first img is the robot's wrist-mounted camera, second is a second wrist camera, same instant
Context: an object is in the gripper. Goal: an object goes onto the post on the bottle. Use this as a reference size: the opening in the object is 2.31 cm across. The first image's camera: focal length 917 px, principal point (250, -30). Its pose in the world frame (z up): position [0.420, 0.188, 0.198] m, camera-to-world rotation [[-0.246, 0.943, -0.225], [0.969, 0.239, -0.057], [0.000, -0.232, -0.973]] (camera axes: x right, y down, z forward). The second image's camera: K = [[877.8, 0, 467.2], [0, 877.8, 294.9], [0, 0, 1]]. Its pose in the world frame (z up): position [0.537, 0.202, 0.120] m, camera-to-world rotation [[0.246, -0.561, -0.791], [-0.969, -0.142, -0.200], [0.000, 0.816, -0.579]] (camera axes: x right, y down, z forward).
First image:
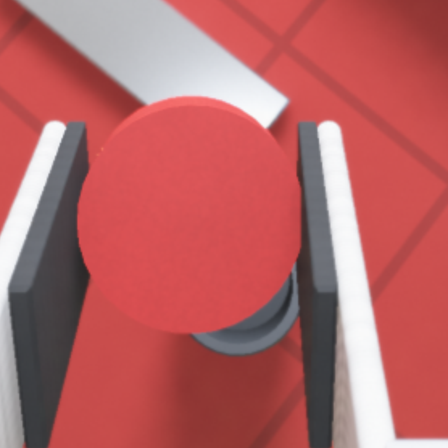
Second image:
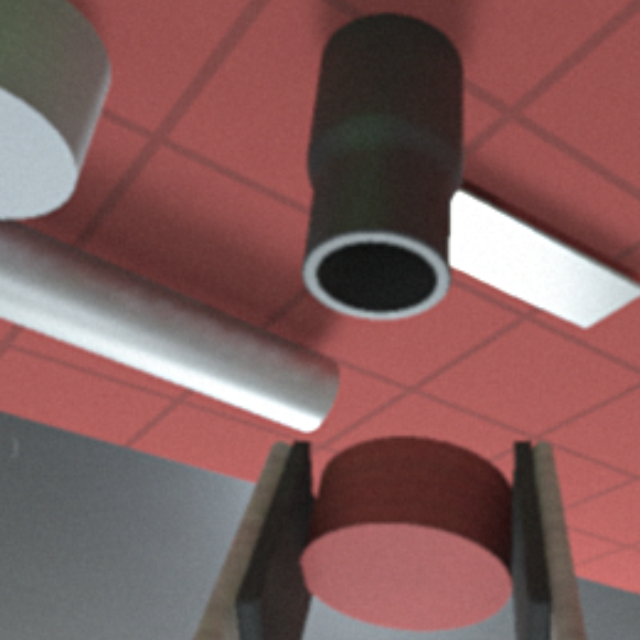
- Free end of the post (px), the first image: (237, 285)
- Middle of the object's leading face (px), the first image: (190, 196)
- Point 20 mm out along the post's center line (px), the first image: (236, 300)
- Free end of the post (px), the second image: (377, 279)
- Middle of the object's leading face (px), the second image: (417, 494)
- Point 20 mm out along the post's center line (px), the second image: (367, 402)
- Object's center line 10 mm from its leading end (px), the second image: (408, 559)
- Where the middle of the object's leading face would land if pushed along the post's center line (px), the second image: (422, 332)
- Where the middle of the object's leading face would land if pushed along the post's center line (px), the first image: (201, 195)
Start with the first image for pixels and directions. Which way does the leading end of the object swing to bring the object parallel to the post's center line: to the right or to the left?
Right
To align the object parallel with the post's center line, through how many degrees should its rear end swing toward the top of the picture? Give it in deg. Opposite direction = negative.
+11.0
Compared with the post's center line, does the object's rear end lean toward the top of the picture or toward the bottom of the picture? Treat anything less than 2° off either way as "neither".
Down
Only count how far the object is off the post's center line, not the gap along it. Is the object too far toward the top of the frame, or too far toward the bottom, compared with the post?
Too far toward the top
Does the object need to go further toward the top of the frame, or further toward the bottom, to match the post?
Further toward the bottom
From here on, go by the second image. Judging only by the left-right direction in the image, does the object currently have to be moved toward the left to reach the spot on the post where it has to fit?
Yes
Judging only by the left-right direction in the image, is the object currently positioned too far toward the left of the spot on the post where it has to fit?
No
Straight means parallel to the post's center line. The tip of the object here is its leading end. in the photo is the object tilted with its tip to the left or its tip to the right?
right
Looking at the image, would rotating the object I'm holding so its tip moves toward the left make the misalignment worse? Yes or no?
No
